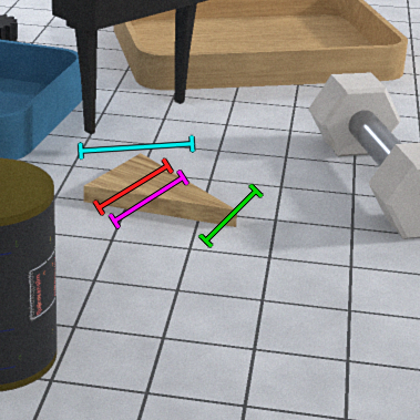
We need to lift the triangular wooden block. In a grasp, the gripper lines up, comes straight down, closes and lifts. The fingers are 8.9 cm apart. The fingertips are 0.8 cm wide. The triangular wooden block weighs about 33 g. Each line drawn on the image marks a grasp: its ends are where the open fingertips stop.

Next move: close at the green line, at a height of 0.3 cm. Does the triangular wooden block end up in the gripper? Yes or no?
Yes
